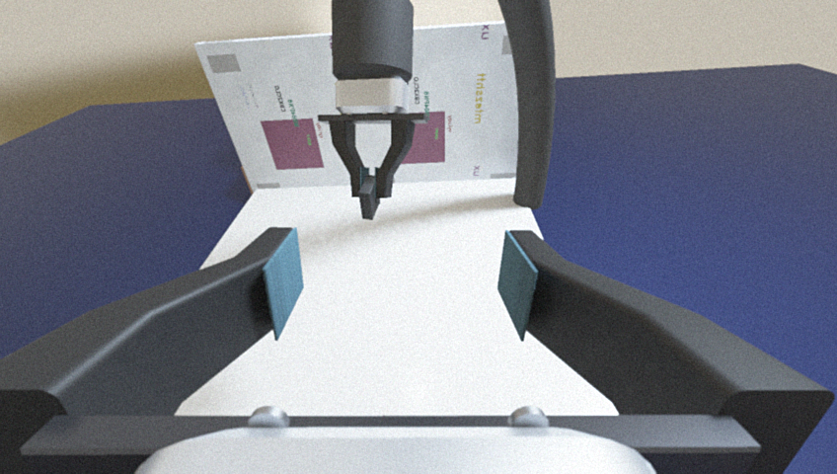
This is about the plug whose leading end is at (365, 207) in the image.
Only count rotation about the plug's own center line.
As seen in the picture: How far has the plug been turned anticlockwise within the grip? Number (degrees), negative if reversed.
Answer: -6
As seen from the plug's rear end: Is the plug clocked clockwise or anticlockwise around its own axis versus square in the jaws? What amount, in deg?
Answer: Anticlockwise, 6°
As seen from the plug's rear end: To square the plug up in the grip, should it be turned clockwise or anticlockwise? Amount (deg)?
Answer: Clockwise, 6°
